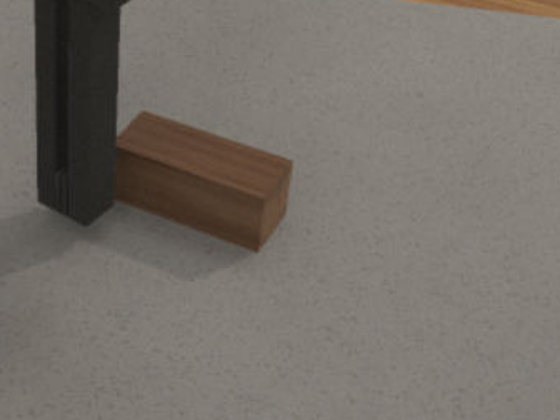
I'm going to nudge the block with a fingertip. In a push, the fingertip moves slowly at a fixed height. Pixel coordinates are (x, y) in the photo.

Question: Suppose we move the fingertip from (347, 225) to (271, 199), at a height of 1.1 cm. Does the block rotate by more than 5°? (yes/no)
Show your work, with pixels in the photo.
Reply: In the photo, it goes mostly left.
The center of mass is at (198, 179).
The push's line passes through the center of mass.
Pushing left, through the center of mass, slides it with almost no turn.
Answer: no
